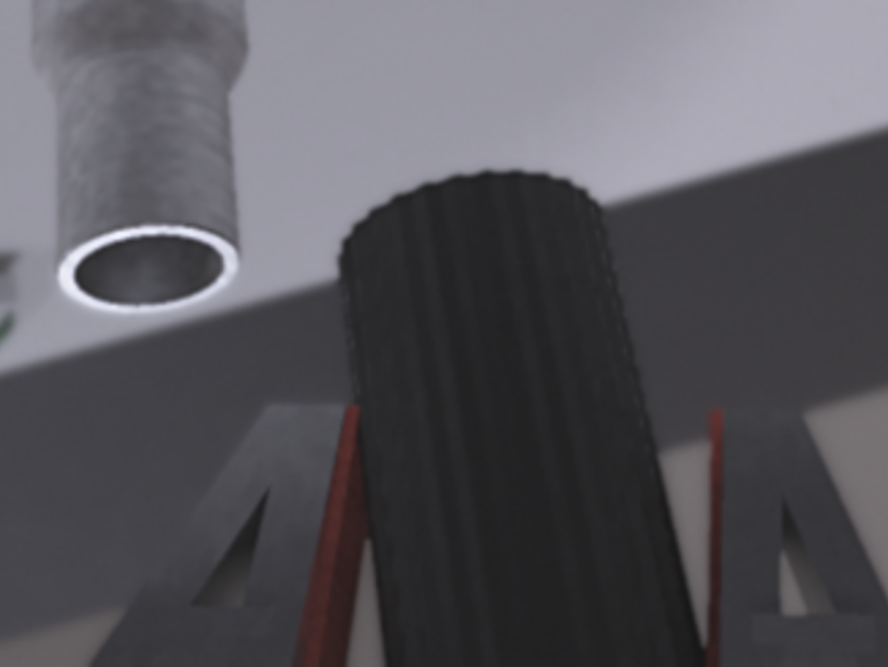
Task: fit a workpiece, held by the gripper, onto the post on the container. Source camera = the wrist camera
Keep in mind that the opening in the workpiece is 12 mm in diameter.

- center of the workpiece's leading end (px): (472,242)
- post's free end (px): (150,271)
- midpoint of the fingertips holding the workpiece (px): (540,429)
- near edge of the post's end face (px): (138,226)
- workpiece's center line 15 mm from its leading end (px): (511,462)
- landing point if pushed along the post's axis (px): (468,215)
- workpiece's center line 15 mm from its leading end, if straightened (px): (511,462)
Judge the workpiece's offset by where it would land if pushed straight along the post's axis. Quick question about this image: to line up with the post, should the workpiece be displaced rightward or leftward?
It should be displaced leftward.
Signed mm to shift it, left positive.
20 mm
